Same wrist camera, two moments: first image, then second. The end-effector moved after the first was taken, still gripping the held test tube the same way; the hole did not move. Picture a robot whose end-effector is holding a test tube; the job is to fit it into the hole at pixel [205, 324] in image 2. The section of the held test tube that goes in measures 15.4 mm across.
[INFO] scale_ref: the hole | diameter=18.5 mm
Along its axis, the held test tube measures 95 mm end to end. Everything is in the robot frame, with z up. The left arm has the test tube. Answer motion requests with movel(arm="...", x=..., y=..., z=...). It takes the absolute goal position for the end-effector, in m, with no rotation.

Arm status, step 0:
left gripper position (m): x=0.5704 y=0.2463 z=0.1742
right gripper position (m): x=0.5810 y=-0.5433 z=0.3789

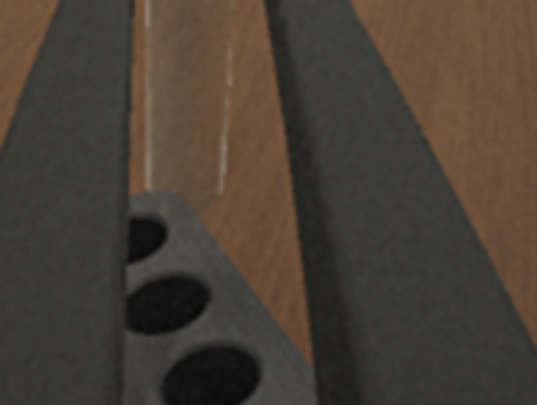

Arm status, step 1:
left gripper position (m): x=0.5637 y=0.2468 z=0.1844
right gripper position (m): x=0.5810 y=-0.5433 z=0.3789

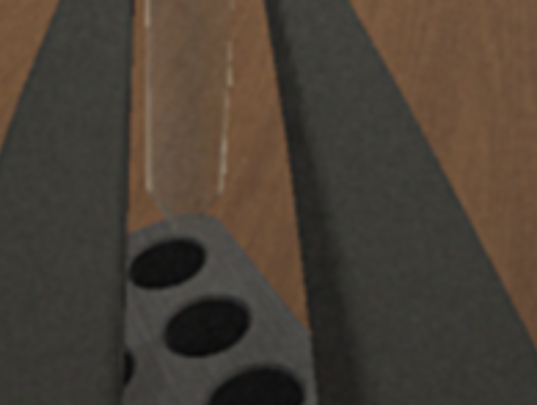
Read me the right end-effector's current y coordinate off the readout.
-0.5433
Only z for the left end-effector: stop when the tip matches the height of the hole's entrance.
movel(arm="left", x=0.5637, y=0.2468, z=0.1672)
